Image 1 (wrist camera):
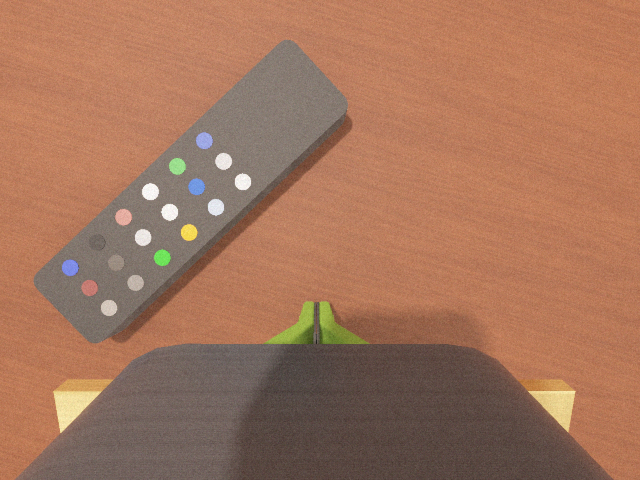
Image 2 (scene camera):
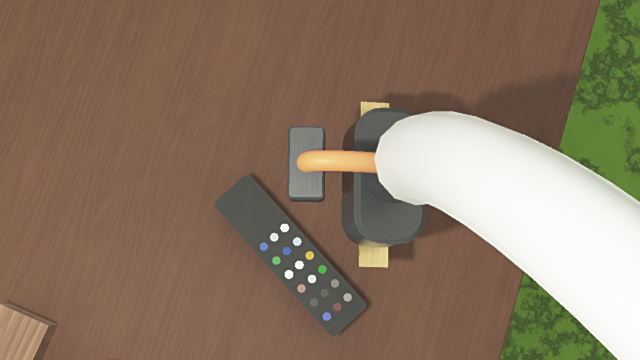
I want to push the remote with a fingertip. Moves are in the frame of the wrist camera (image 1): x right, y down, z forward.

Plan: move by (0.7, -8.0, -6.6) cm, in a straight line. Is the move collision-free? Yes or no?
Yes
